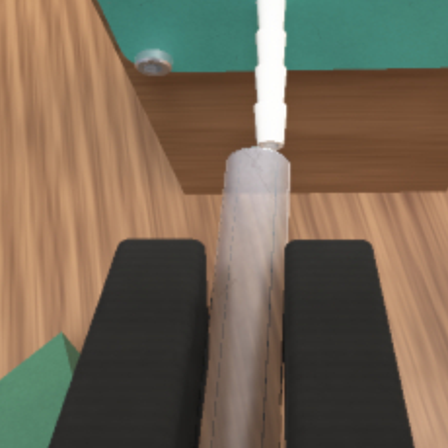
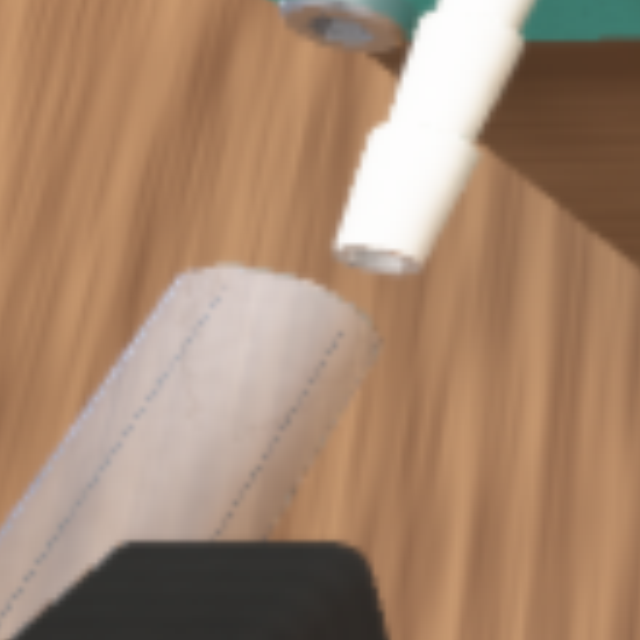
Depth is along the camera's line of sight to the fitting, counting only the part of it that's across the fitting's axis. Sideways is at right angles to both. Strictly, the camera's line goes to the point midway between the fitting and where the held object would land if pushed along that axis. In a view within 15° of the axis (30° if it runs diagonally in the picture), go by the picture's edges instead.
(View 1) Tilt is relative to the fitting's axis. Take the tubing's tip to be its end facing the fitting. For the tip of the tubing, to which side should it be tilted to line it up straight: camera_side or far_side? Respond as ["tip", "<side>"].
["tip", "camera_side"]
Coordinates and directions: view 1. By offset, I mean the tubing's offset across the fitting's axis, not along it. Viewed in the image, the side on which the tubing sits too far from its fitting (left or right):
Left
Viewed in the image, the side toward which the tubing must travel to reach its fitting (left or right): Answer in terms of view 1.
Right
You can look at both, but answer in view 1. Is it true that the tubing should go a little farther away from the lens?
Yes
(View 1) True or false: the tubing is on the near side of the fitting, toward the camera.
True
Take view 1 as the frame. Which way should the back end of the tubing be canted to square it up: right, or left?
It should be canted right.
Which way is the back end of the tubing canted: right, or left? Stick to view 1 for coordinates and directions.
It's canted left.
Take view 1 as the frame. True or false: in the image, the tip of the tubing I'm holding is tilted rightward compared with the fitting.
True
